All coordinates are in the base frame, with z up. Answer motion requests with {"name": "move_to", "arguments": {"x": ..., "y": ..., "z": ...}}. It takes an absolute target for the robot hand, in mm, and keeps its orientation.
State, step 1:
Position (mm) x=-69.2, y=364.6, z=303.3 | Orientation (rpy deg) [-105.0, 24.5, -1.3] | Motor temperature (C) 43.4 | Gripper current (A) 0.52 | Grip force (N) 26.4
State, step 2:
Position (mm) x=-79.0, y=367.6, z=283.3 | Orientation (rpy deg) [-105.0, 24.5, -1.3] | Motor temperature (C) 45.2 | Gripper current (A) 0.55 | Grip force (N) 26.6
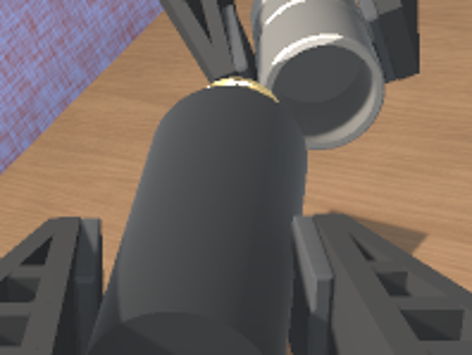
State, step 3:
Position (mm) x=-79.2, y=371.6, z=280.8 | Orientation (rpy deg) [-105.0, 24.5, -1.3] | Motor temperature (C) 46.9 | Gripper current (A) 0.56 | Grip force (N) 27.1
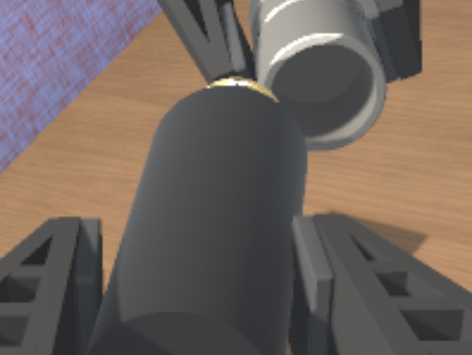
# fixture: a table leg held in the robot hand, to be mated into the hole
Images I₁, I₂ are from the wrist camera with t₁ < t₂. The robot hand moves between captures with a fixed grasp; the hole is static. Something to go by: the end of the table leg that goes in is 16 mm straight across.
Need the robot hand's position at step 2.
x=-79.0, y=367.6, z=283.3
